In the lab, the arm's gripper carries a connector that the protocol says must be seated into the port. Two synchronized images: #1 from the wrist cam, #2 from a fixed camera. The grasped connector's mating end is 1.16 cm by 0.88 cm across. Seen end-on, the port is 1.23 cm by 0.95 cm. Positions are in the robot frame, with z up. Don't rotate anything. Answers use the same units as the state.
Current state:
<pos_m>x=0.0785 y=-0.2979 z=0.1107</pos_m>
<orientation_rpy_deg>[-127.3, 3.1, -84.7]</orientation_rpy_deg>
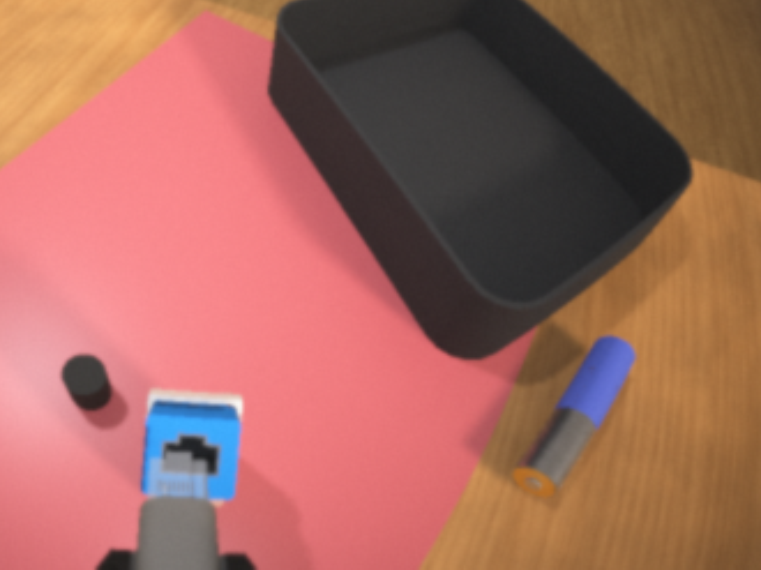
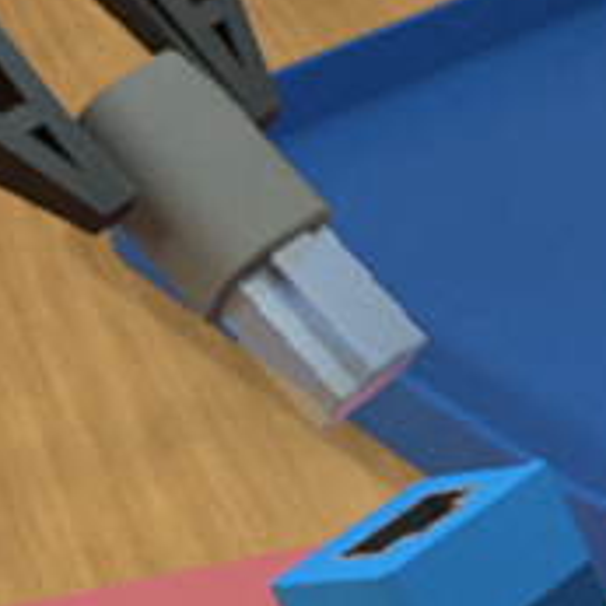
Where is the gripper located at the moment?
x=0.0785 y=-0.2979 z=0.1107
